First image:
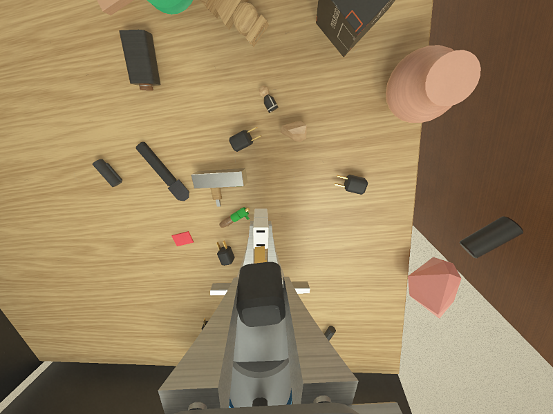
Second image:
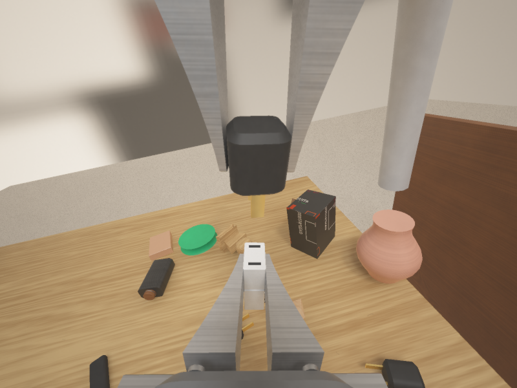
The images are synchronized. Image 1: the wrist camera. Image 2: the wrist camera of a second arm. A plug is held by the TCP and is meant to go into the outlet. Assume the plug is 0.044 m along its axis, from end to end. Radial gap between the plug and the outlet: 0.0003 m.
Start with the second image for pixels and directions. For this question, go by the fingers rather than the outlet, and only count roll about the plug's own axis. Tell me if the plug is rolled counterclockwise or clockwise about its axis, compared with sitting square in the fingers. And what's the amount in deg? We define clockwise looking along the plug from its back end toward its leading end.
Counterclockwise, 7°
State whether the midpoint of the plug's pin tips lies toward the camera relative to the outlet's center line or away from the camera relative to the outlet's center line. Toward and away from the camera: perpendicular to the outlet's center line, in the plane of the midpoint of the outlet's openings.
Away
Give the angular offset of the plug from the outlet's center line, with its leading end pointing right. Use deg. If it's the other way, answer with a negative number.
-1
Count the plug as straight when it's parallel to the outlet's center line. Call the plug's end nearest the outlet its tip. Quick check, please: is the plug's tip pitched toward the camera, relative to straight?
No
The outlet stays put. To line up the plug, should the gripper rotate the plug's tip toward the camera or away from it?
Rotate the tip 10° toward the camera.
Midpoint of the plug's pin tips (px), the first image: x=261, y=254
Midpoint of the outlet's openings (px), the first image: x=260, y=238
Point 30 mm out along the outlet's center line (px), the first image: x=260, y=261
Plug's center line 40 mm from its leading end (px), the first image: x=261, y=309
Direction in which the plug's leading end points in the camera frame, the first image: [-0.07, -0.54, 0.84]
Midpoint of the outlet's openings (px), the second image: x=254, y=254
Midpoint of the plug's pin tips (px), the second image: x=255, y=207
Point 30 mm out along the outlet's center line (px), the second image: x=254, y=210
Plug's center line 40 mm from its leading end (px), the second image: x=257, y=133
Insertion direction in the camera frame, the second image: [-0.02, 0.86, 0.50]
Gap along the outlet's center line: 28.2 mm
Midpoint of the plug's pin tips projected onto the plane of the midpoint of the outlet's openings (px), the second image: x=255, y=248
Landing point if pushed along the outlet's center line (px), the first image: x=261, y=233
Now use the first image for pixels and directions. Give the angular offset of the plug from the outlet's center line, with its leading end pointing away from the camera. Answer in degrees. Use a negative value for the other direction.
-10
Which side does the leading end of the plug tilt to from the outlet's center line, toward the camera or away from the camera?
Toward
